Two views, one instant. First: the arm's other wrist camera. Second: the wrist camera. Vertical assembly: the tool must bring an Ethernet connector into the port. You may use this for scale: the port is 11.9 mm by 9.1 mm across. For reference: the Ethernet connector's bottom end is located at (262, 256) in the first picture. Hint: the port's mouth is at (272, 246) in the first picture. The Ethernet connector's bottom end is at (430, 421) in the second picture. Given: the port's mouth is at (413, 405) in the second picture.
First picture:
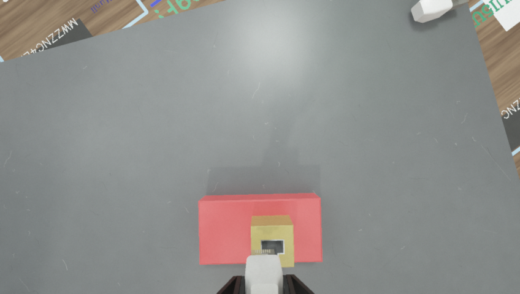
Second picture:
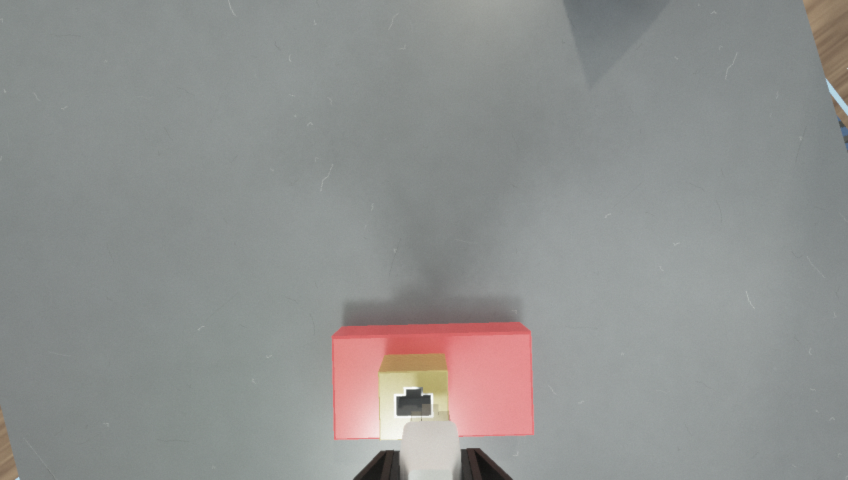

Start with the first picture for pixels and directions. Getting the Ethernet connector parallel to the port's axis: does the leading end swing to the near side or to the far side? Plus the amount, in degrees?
0°
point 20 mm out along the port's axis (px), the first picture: (274, 264)
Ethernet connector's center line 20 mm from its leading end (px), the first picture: (263, 277)
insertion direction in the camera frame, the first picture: [0.00, 0.02, 1.00]
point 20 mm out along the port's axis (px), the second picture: (411, 434)
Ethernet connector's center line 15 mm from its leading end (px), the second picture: (430, 447)
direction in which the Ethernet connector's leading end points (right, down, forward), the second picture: [0.02, 0.01, 1.00]
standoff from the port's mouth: 11.5 mm
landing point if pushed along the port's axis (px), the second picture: (430, 406)
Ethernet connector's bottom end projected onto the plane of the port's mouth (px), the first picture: (262, 246)
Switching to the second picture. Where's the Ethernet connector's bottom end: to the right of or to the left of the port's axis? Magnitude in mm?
5.5 mm right
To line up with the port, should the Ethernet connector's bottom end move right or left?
left
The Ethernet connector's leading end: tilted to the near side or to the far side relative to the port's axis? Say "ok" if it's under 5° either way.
ok
